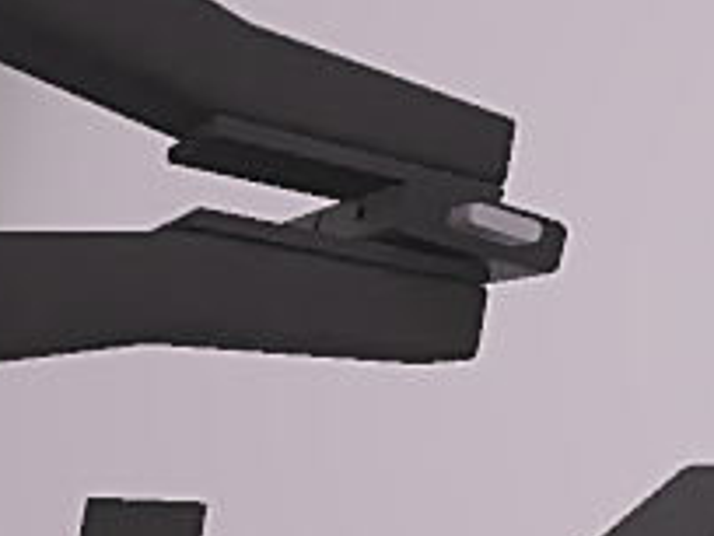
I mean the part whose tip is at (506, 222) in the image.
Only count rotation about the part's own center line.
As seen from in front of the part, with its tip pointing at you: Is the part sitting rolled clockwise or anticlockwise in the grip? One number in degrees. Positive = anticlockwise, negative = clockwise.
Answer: -4.3
